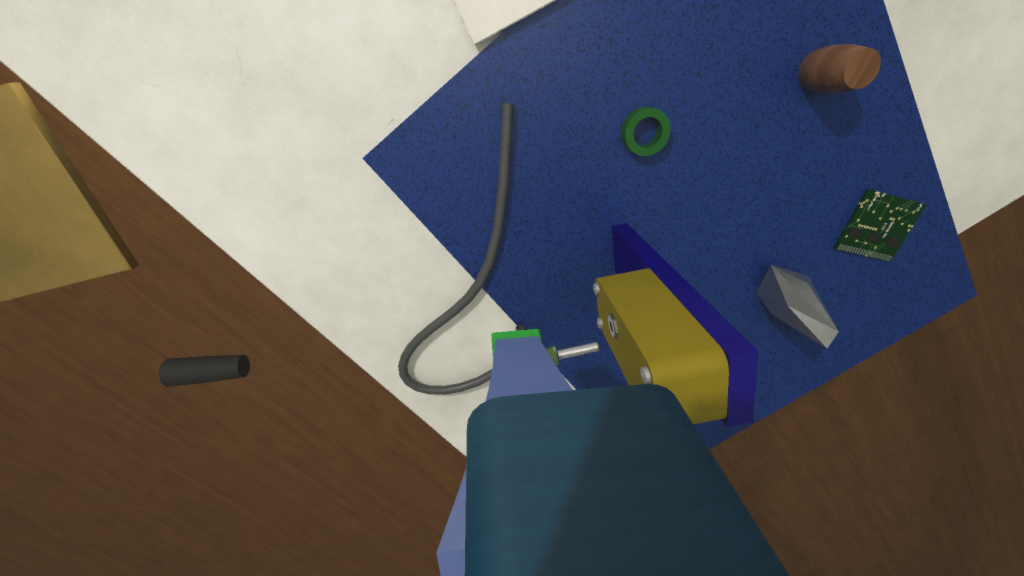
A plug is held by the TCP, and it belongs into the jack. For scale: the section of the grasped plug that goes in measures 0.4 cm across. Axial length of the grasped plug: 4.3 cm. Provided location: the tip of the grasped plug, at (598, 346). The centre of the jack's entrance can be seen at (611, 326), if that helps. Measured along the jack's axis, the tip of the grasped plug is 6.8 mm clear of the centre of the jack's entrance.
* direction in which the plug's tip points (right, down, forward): [0.97, -0.22, -0.05]
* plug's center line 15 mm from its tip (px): (563, 353)
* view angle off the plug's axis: 84°
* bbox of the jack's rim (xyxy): [609, 321, 612, 331]
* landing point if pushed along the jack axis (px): (614, 343)
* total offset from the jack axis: 7 mm
